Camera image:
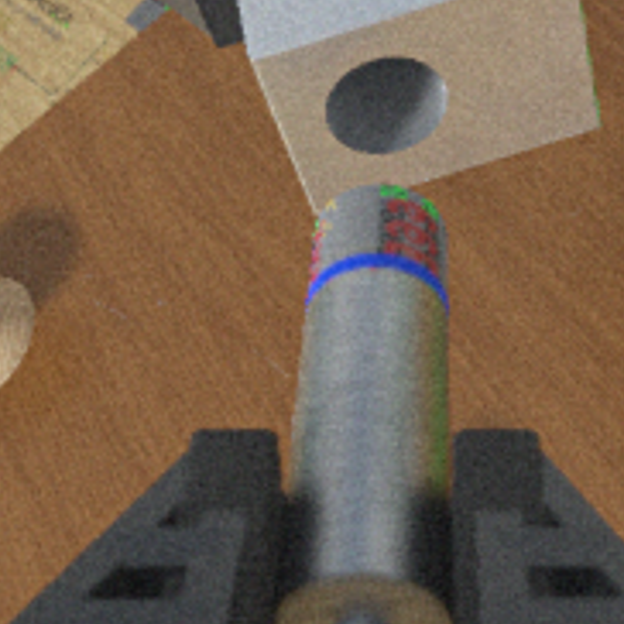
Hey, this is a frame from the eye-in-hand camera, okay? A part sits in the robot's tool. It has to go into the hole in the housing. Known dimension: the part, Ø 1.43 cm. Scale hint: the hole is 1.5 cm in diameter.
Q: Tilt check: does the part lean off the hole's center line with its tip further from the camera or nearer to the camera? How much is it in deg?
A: further, 9 degrees
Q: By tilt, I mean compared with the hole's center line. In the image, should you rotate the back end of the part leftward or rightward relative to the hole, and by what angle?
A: Rightward, 10°
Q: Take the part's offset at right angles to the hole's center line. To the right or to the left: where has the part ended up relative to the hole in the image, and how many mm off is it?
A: To the left, 4.5 mm
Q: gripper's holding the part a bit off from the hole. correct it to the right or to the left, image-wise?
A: to the right
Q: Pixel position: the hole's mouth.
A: x=386, y=107
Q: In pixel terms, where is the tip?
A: x=381, y=234
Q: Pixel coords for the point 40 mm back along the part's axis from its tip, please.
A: x=367, y=529
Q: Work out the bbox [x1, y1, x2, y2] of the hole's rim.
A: [325, 56, 447, 154]
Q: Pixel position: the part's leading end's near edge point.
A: x=368, y=182
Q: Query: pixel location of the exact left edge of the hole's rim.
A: x=326, y=123
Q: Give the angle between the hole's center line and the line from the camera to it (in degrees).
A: 41 degrees
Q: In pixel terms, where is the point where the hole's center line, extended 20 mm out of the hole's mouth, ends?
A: x=420, y=221
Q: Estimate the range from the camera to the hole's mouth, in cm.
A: 15.6 cm
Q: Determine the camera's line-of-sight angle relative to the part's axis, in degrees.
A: 38 degrees
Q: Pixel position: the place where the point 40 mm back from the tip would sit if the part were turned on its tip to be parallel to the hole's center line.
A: x=463, y=554
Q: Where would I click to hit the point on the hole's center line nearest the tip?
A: x=422, y=229
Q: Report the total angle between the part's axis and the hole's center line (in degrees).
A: 14 degrees
